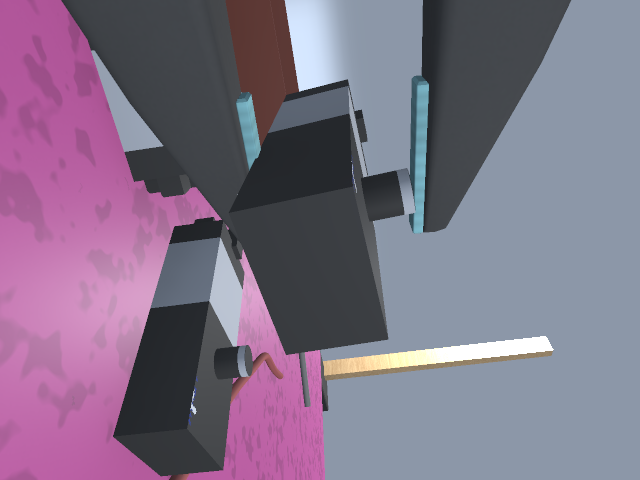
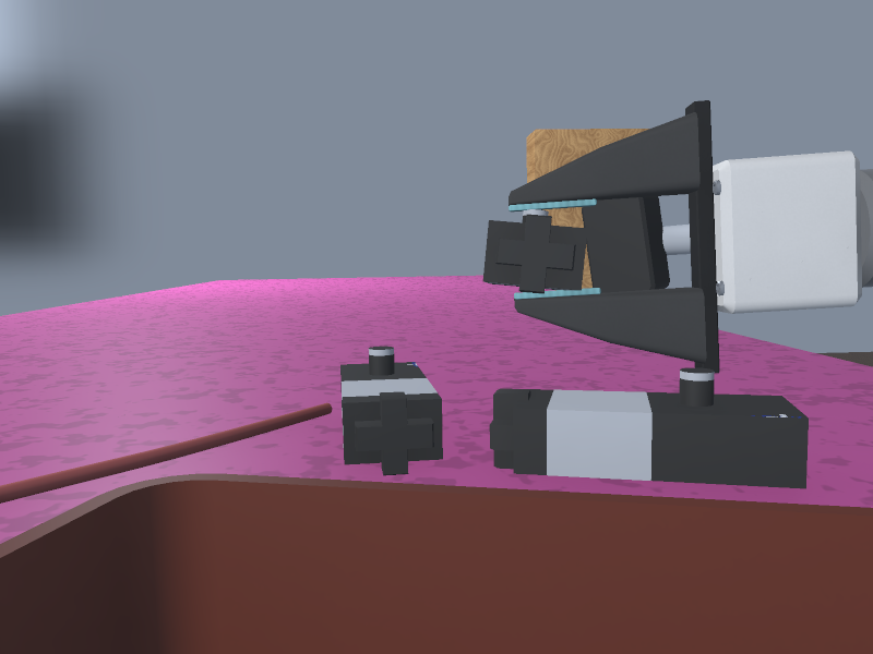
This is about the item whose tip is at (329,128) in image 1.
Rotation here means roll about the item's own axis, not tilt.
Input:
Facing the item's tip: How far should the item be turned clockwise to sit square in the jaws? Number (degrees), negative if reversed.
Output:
-9
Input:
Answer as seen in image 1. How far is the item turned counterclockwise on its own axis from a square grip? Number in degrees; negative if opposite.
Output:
9
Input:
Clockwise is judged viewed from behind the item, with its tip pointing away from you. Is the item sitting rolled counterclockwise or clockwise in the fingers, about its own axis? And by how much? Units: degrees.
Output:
9° counterclockwise
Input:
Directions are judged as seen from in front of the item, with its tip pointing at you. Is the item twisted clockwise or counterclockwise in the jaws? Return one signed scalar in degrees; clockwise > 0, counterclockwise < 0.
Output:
9
